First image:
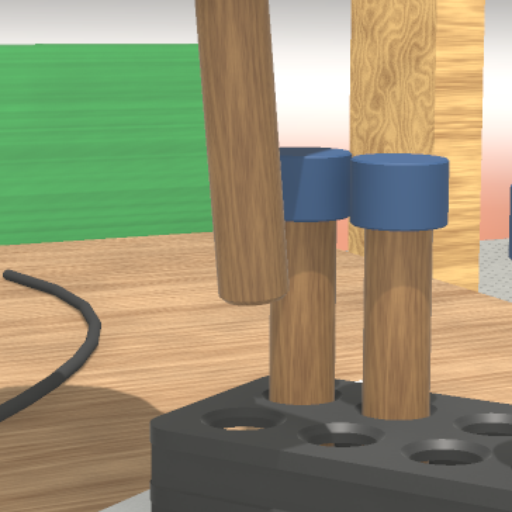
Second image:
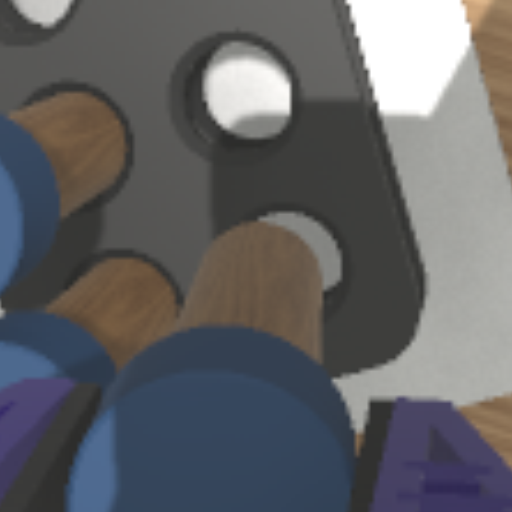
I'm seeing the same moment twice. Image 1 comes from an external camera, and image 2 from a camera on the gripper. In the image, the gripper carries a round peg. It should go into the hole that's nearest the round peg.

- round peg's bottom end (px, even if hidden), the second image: (260, 281)
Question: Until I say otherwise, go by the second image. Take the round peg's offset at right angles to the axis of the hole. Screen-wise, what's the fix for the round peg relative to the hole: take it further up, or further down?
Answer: Take it further down on the screen.
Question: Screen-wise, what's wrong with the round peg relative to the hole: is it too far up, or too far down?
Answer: It's too far up on the screen.
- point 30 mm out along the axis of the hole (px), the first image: (244, 297)
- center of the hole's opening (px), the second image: (285, 269)
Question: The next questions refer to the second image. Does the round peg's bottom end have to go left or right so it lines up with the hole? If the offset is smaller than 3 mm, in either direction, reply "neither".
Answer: neither
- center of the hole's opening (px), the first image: (243, 418)
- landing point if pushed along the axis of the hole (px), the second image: (292, 237)
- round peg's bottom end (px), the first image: (254, 297)
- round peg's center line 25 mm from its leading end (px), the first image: (246, 195)
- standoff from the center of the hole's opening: 31 mm
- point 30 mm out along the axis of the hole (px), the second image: (253, 316)
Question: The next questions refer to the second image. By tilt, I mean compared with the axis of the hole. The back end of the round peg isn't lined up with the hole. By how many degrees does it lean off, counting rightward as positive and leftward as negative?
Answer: +7°
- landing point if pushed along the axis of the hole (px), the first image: (253, 423)
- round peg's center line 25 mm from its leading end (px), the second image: (251, 325)
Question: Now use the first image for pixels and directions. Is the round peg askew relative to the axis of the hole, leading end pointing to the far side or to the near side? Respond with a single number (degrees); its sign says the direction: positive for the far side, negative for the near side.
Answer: 5
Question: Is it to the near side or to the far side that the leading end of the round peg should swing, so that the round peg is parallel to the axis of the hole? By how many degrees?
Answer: near side, 5°
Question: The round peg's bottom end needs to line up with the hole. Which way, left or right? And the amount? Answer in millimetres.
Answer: left, 2 mm
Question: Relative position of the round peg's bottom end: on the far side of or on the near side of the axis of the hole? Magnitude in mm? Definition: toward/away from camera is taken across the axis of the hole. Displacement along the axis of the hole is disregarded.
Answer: near side, 5 mm
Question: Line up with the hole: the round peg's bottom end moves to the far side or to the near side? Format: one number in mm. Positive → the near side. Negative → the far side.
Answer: -5
